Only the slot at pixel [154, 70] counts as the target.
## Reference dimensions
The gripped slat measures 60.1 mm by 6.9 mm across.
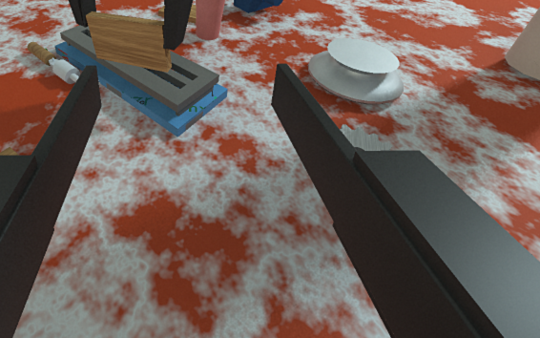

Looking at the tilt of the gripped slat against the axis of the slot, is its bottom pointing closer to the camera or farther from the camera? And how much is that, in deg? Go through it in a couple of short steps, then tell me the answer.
Bottom at (133, 62)
30 mm back along its center line: (125, 25)
If it were straight, that would be at (129, 25)
The difference has a component of 0.5 px farther from the camera
At about 0.68 px/mm, that's 0.5 / 0.68 = 0.7 mm
Its rear end leans asin(0.7 / 30) = 1° that way, so its bottom points closer to the camera
Answer: 1° closer

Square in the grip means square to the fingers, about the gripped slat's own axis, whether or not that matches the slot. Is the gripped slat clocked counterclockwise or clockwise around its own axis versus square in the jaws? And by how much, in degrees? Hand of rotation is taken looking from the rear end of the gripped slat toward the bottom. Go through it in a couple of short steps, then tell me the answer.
Across its bottom, its midline runs from (99, 56) to (169, 69)
Square in the fingers, that would run from (99, 56) to (169, 69)
So it's rolled about 0°
Answer: 0°

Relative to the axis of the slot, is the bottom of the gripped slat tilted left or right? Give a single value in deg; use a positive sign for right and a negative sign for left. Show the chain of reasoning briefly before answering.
Bottom at (133, 62)
30 mm back along its center line: (125, 25)
If it were straight, that would be at (129, 25)
The difference has a component of 3.9 px left
At about 1.49 px/mm, that's 3.9 / 1.49 = 2.6 mm
Its rear end leans asin(2.6 / 30) = 5° that way, so its bottom points right
Answer: 5

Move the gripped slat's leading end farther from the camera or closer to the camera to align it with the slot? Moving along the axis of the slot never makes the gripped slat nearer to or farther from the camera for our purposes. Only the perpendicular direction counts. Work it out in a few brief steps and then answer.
Bottom at (133, 62), slot at (154, 70)
Gap along the axis ≈ 14.2 mm
Pushed straight in, it lands at (134, 78)
Its miss has a component of 6.3 px closer to the camera
Scale that way ≈ 0.76 px/mm
Offset = 6.3 / 0.76 = 8.3 mm
Answer: farther

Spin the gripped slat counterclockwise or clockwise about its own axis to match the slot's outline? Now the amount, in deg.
18° clockwise

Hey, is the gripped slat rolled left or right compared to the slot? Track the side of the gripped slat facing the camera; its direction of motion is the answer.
right
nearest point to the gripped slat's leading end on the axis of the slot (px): (154, 55)
